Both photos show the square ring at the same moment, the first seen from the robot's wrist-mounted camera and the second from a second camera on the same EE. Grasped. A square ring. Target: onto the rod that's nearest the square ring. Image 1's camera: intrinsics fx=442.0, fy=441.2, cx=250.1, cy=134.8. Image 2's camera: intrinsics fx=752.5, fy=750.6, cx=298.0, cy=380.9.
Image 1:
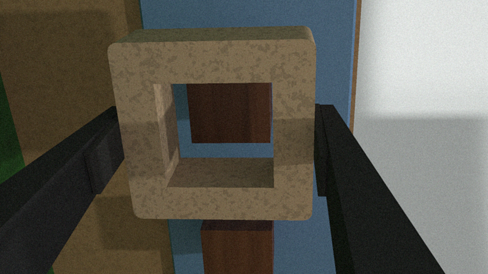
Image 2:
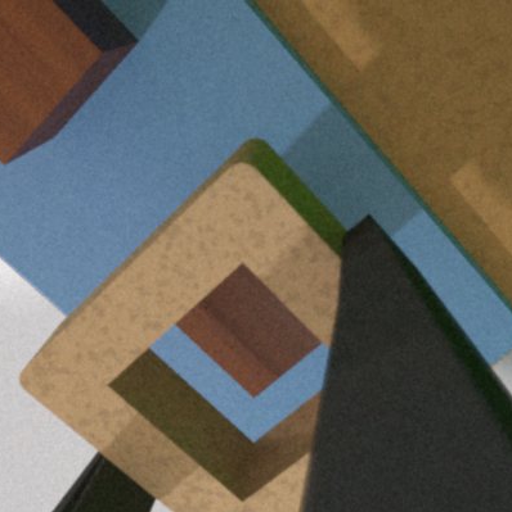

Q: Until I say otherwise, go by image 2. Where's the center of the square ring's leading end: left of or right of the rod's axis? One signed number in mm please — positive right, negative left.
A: +0.9
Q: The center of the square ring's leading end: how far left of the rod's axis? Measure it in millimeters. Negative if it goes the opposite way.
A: -0.9
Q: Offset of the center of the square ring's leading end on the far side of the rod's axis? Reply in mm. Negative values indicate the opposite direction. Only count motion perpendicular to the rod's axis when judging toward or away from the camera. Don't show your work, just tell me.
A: +0.7
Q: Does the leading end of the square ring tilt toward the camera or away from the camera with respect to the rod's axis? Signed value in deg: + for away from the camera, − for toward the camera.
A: 0.0
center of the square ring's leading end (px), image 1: (224,112)
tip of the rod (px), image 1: (228,106)
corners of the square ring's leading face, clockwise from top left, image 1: (130,29), (312,25), (308,186), (152,186)
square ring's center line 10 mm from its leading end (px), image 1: (218,130)
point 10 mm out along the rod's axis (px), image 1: (223,121)
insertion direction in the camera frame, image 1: [0.07, -0.40, 0.91]
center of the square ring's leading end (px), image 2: (254,341)
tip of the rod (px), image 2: (254,311)
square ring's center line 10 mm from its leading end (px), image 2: (246,377)
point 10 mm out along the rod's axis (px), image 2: (247,342)
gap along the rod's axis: 7.8 mm
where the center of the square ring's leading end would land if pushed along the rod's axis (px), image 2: (260,318)
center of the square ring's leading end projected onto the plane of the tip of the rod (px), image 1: (228,101)
